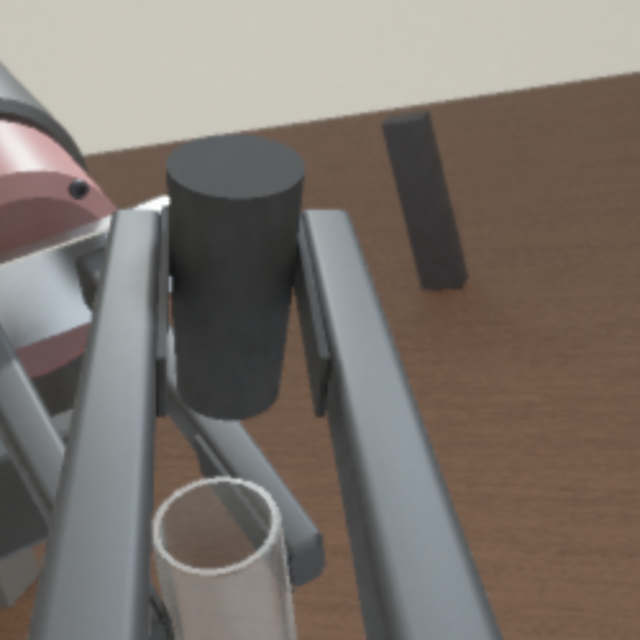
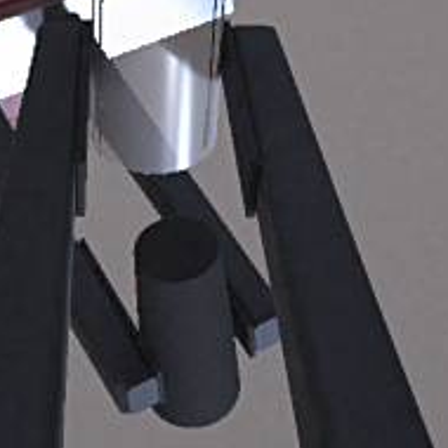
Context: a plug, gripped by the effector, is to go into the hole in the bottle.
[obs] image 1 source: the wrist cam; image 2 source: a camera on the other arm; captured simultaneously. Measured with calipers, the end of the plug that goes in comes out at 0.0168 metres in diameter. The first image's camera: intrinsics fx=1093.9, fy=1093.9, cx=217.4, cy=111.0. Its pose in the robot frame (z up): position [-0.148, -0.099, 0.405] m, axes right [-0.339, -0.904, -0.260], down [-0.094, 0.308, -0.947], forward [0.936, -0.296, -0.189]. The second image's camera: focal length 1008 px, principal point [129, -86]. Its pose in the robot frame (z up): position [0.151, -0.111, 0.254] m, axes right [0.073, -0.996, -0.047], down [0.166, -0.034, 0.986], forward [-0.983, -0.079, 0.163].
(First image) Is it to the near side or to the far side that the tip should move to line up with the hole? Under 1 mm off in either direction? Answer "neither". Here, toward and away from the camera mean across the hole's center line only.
neither
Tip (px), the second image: [176, 248]
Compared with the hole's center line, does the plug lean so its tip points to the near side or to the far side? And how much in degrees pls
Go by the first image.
1° to the far side
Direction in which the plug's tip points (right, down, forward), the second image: [-0.11, -0.87, -0.48]
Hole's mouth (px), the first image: [215, 523]
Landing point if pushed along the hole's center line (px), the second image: [182, 128]
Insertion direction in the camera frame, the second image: [0.02, -0.91, -0.42]
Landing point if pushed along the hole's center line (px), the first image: [247, 517]
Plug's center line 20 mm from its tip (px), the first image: [232, 266]
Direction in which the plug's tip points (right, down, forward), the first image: [-0.02, 0.91, 0.42]
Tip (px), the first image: [228, 386]
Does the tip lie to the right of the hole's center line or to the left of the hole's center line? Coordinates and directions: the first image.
Right
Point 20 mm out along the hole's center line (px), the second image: [149, 232]
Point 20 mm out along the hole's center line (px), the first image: [198, 419]
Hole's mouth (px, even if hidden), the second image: [153, 134]
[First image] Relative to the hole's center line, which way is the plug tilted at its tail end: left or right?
Right
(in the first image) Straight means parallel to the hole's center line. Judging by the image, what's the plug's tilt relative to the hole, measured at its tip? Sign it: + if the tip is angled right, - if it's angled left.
-8°
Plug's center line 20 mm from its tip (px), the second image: [185, 327]
